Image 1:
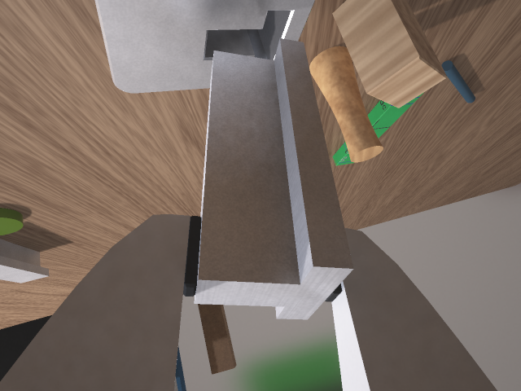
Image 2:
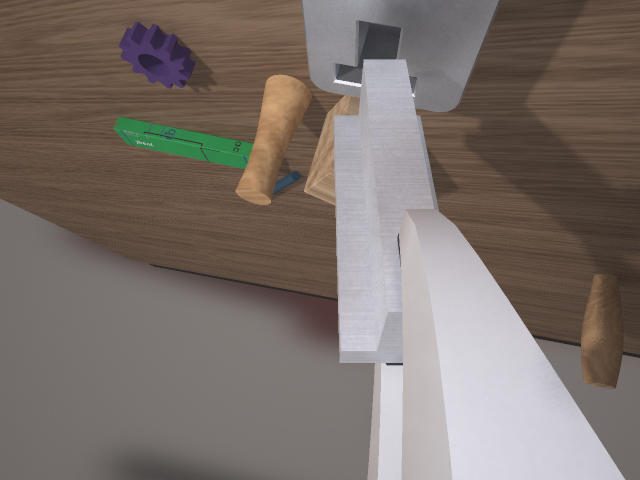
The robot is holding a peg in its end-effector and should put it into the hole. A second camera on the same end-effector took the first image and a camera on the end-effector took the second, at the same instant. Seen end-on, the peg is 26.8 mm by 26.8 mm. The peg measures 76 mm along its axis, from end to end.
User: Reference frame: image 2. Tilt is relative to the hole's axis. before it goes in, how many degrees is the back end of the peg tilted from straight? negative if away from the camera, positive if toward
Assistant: +18°

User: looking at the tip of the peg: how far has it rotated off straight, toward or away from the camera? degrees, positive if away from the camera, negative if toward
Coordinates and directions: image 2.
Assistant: +18°

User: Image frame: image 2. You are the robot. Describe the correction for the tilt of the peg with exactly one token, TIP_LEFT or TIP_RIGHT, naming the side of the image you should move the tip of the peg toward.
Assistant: TIP_RIGHT

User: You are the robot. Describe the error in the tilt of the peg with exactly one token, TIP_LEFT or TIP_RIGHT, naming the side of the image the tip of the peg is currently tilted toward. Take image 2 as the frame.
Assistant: TIP_LEFT

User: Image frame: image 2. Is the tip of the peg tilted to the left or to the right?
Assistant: The tip is tilted to the left.

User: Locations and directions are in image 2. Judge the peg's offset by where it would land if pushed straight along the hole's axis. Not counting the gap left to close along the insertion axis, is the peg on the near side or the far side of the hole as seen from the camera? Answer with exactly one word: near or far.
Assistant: near

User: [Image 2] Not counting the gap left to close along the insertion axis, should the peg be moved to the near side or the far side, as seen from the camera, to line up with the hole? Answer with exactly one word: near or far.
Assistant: far

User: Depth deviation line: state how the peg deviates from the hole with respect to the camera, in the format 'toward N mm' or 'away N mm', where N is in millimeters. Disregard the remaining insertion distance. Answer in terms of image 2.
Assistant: toward 2.6 mm

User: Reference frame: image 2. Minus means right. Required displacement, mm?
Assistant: 4.0 mm
